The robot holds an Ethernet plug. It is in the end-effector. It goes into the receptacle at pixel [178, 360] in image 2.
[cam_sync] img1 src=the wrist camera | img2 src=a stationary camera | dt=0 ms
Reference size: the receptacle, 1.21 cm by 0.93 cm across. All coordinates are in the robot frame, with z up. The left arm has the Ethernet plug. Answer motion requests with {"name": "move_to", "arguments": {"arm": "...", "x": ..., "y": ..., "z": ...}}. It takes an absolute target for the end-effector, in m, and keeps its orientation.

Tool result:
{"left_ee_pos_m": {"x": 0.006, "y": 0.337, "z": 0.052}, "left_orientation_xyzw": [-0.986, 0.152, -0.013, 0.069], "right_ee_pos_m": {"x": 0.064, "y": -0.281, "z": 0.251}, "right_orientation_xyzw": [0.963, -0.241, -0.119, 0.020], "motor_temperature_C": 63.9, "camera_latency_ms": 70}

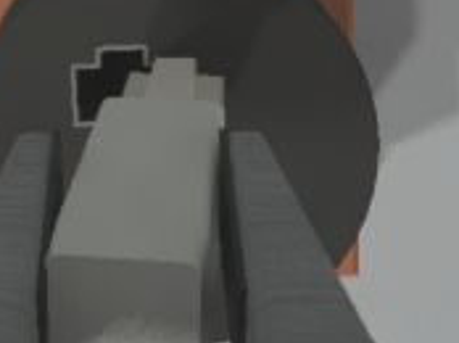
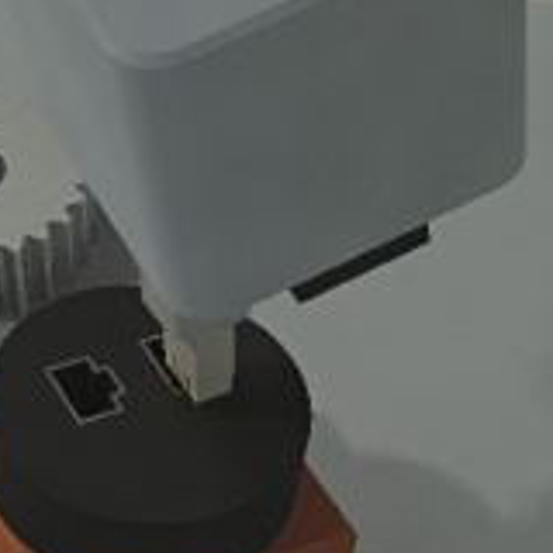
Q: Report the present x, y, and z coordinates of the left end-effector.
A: {"x": 0.006, "y": 0.337, "z": 0.052}
